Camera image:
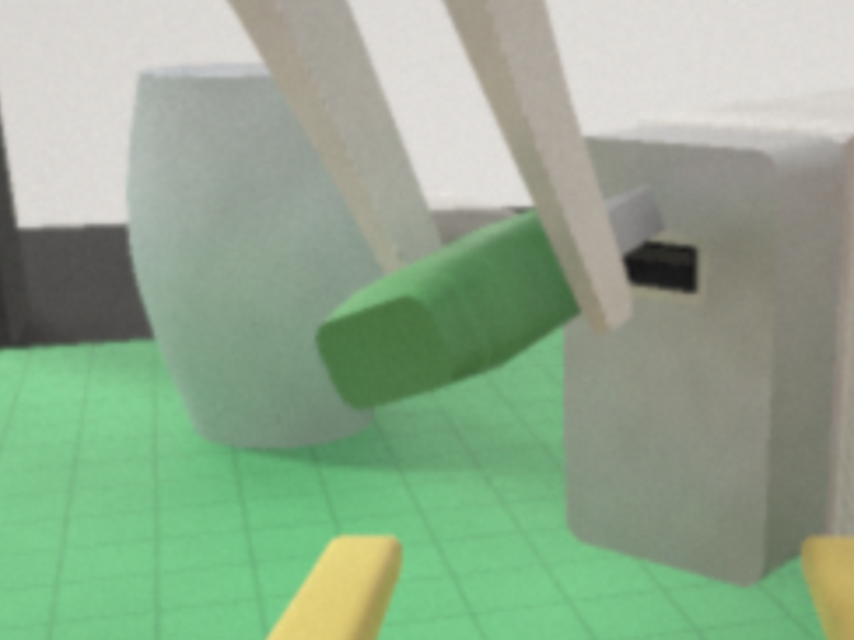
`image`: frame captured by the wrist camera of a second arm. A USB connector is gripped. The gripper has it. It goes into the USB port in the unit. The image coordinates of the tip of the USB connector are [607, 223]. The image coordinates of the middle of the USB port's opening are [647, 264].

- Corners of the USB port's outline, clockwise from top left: [599, 234], [699, 246], [698, 295], [599, 280]
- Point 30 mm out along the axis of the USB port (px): [451, 318]
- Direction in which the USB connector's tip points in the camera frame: [0.48, -0.44, 0.76]
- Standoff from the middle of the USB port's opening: 8.5 mm
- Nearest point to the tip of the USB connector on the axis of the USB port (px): [598, 277]
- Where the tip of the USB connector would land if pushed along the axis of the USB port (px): [657, 212]
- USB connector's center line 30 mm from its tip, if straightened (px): [388, 274]

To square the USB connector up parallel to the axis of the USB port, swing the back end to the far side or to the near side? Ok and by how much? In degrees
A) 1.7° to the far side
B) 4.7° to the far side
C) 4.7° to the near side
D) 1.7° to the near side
B

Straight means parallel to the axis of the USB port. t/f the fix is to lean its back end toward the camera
false

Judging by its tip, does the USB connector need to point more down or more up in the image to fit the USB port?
down

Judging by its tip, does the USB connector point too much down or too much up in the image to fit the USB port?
up

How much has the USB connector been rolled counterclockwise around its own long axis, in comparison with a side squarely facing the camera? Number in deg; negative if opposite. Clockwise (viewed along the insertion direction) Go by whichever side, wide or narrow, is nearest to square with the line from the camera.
-9.2

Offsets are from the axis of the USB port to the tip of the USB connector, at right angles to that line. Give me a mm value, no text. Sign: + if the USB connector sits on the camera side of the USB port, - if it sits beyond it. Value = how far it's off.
2.6

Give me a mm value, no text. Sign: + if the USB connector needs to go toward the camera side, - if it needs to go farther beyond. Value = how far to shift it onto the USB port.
-2.6

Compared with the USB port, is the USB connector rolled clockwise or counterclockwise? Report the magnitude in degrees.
Counterclockwise, 20.3°
